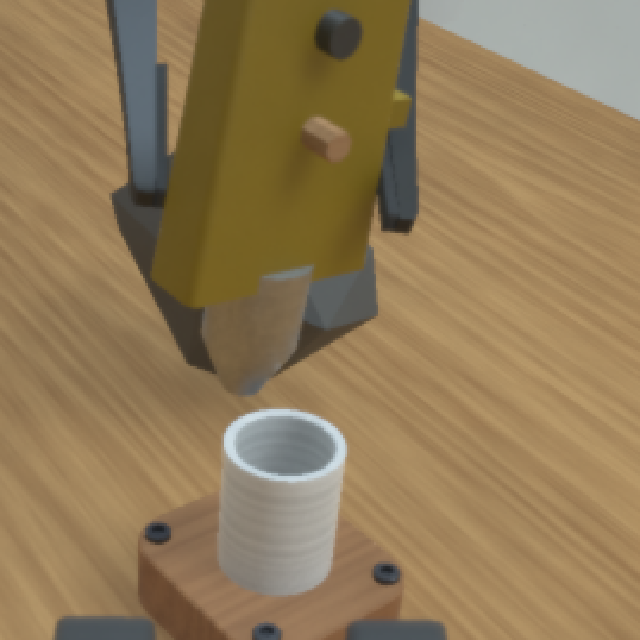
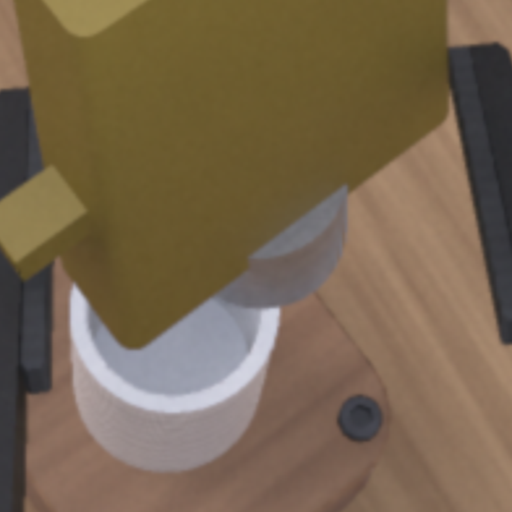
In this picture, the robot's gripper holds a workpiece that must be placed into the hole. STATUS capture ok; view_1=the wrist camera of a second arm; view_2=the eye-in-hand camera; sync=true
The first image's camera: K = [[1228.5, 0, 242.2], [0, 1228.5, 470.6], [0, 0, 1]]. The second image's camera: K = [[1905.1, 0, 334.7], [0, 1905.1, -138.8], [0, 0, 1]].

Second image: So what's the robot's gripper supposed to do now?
Swing the workpiece's back end 6 degrees right, pivoting on its leading end. Move the workpiece 8 mm left and 3 mm to the near side. Then push it straight in.
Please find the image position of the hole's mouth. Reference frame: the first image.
(285, 443)
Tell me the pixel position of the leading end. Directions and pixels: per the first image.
(240, 385)
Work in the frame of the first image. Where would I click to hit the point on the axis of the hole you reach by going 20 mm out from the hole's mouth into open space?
(293, 348)
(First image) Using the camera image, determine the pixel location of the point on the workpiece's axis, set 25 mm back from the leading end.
(264, 255)
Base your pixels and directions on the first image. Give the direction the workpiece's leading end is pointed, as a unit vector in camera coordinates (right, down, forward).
[-0.15, 0.80, 0.58]
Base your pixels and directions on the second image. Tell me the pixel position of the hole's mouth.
(175, 307)
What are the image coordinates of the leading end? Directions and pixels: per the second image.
(265, 257)
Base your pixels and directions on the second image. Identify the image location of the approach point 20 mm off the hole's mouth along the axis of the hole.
(181, 245)
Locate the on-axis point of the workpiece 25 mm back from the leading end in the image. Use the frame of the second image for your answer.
(258, 171)
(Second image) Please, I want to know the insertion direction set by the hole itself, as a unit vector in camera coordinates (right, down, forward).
[-0.10, 0.50, 0.86]
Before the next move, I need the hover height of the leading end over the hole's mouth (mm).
13
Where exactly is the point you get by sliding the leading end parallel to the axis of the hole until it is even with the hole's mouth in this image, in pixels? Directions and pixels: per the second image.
(257, 296)
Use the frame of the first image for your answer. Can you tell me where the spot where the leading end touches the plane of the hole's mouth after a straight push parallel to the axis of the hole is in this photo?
(236, 445)
